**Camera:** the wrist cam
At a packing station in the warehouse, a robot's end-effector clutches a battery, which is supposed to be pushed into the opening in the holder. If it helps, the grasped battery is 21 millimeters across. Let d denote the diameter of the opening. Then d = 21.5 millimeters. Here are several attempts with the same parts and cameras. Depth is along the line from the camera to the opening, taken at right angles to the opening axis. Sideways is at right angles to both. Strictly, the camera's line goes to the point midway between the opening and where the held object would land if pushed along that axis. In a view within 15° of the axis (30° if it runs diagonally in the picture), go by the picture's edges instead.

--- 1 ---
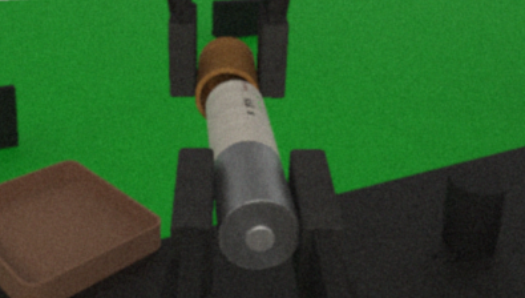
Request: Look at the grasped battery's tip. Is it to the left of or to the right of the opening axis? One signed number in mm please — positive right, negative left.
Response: 2.6
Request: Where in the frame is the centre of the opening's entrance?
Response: x=227, y=98

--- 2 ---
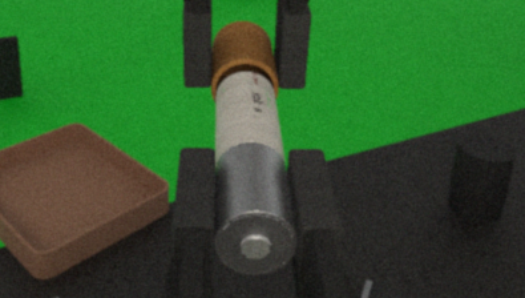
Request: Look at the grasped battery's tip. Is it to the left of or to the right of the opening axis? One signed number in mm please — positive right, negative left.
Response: 0.0
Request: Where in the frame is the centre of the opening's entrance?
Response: x=244, y=89

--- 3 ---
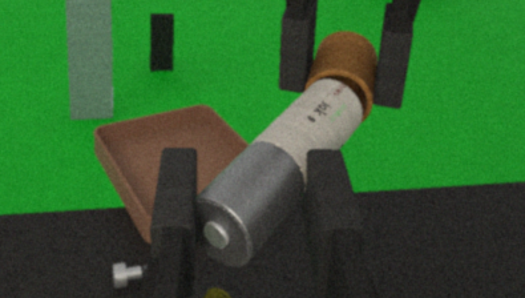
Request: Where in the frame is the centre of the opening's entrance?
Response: x=337, y=100

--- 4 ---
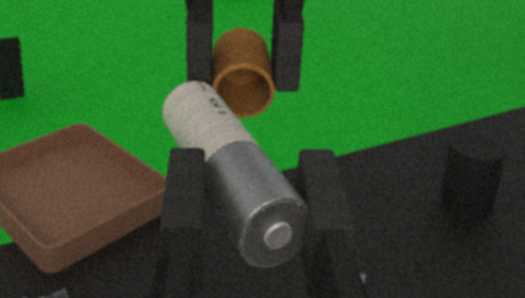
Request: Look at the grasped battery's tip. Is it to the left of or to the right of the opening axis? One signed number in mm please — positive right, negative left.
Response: -19.8
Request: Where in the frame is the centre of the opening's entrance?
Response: x=243, y=92

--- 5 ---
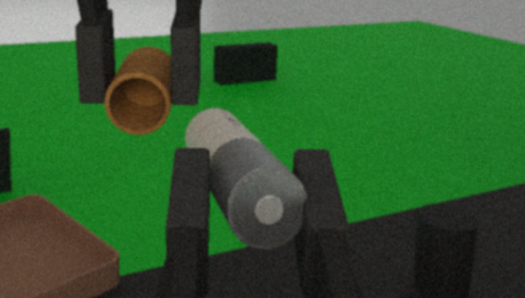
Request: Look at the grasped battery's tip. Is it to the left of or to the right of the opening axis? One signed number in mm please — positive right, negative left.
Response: 30.1
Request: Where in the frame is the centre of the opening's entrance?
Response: x=137, y=104

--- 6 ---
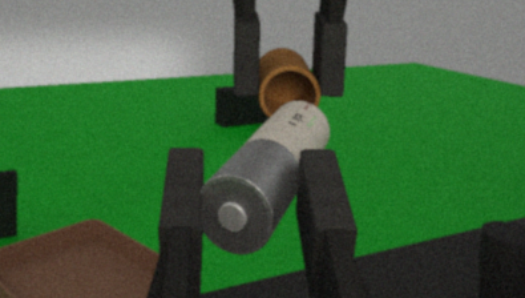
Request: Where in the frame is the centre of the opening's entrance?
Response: x=289, y=95
